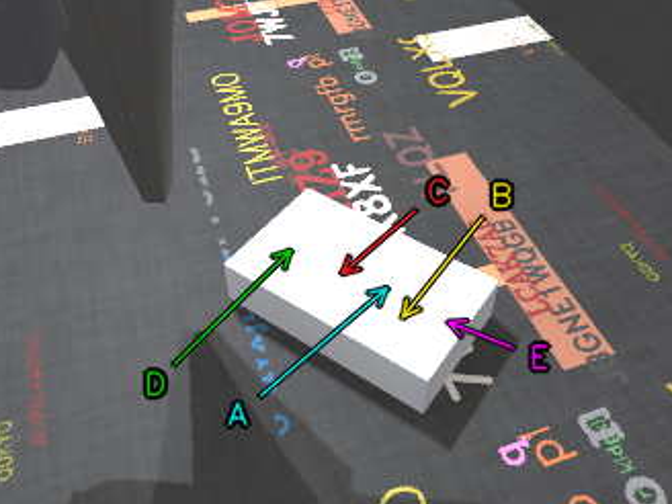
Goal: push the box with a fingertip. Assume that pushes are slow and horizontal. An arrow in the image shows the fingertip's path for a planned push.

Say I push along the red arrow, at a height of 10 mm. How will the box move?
It slides, and turns counterclockwise by about 25° (seen from above).
